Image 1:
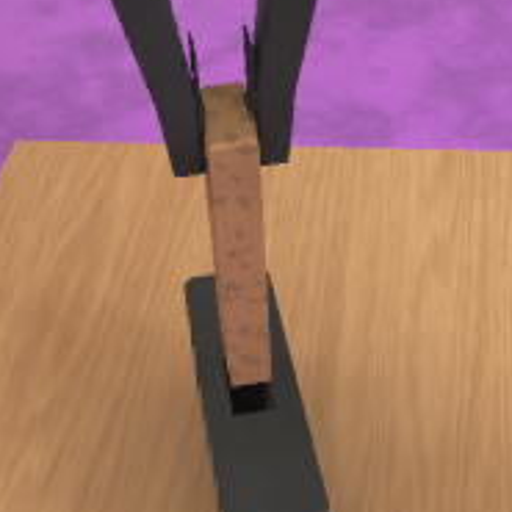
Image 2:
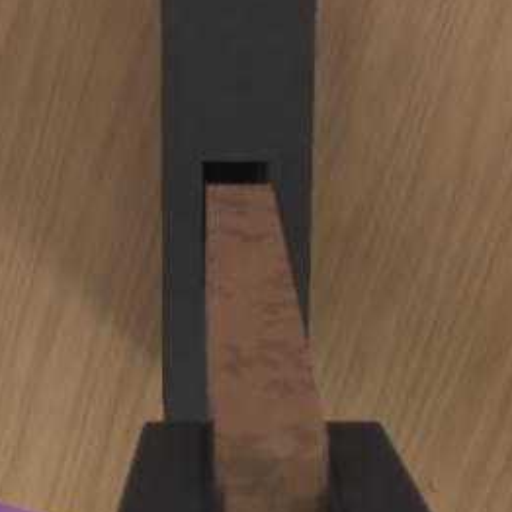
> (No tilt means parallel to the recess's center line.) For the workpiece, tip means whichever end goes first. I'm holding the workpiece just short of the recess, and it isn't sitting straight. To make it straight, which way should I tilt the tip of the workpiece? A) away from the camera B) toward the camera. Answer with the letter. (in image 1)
B
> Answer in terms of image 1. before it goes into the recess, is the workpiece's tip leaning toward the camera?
no
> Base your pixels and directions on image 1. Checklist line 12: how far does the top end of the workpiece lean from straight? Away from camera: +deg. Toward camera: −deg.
-5°
